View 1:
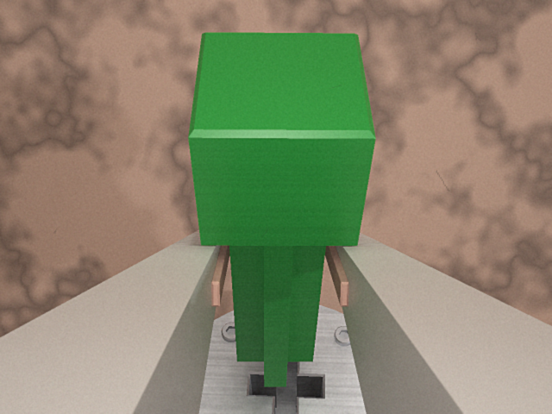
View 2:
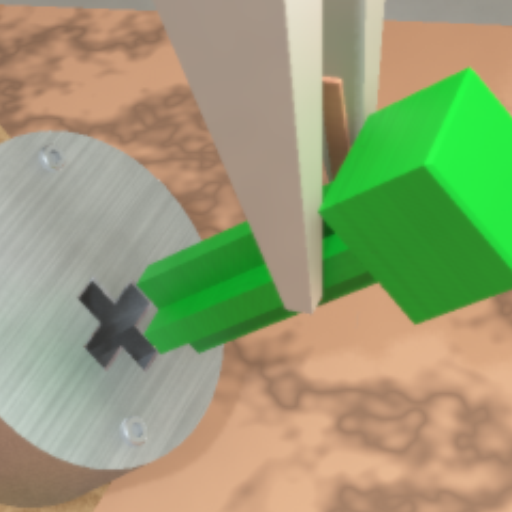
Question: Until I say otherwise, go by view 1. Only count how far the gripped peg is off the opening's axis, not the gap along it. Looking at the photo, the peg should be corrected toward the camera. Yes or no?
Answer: Yes
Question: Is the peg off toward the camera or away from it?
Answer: away
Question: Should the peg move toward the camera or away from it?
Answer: toward
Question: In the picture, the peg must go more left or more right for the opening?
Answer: More right
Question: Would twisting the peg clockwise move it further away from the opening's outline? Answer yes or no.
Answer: No
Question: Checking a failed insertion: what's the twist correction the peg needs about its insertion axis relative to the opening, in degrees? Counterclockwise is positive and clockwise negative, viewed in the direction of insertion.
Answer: -3°
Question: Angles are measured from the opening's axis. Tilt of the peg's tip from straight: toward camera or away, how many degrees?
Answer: Toward, 4°
